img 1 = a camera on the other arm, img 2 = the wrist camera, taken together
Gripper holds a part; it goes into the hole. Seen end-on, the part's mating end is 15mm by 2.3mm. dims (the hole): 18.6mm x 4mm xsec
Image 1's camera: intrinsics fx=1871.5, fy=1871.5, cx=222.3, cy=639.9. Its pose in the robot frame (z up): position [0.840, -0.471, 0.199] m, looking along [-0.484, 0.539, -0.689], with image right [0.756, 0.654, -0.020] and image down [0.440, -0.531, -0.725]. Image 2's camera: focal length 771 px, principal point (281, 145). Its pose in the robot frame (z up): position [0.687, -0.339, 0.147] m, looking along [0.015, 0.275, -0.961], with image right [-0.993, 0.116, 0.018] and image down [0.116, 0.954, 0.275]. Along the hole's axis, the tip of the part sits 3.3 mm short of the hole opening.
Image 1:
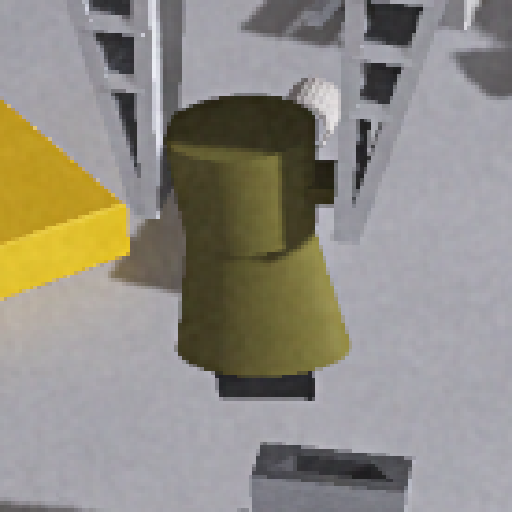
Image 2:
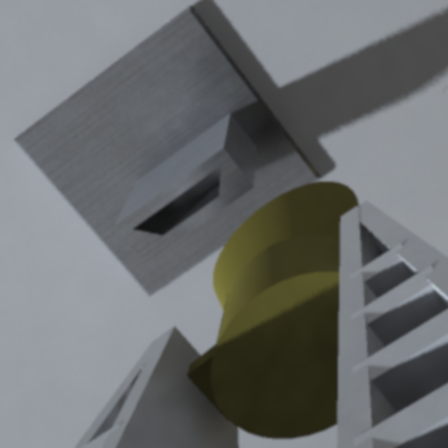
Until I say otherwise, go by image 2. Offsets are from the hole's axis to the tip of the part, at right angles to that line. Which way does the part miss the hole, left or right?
right

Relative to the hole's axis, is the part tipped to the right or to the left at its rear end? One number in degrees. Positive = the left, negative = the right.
-1

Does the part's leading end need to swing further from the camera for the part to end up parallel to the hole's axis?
No

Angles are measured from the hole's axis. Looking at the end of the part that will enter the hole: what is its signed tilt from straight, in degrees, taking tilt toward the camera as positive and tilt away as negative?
-5°

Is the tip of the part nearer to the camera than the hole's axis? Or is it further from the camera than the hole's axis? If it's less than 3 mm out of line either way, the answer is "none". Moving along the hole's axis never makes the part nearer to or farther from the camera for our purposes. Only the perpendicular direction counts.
none

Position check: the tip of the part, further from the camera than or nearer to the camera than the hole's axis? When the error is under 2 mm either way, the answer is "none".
none

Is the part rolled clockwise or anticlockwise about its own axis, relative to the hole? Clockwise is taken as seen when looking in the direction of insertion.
Anticlockwise

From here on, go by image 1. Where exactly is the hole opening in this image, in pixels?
(332, 467)

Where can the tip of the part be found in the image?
(268, 394)

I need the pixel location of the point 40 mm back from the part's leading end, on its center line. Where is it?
(243, 165)

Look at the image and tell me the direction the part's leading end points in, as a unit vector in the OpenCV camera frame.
[0.10, 0.70, 0.71]

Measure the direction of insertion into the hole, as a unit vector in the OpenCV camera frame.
[0.02, 0.72, 0.69]

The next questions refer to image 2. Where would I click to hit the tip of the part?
(282, 227)

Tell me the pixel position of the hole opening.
(183, 207)

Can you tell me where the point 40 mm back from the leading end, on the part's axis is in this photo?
(300, 333)

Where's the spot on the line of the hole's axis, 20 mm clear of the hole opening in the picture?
(168, 256)

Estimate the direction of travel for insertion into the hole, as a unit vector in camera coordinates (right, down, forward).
[-0.02, -0.27, 0.96]

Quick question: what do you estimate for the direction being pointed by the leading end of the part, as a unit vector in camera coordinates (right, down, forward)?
[-0.05, -0.19, 0.98]

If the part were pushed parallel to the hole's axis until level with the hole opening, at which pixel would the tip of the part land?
(282, 220)

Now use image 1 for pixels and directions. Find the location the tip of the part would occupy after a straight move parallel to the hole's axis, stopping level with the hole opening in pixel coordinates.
(268, 412)

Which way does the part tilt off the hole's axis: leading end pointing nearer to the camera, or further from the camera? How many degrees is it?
Further, 2°

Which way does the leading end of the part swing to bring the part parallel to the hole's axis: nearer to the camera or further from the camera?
Nearer

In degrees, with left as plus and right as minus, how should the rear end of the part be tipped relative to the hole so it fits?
-5°

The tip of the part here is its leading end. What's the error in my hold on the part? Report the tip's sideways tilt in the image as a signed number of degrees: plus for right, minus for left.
5°
